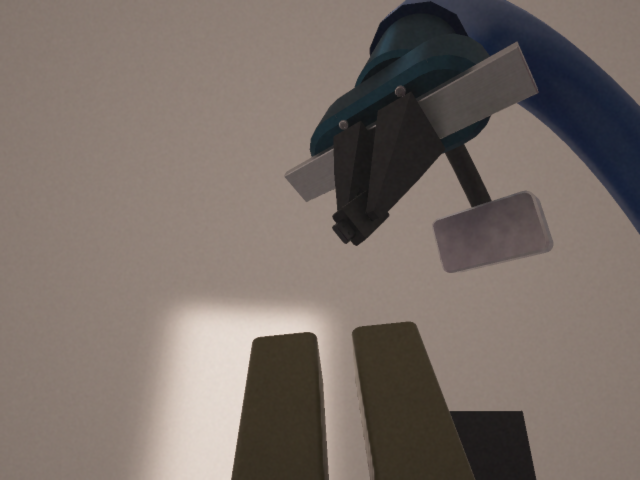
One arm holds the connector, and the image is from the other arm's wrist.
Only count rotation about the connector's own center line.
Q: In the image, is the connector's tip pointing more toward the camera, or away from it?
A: toward
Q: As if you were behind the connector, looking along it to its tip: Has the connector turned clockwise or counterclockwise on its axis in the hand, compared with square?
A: clockwise
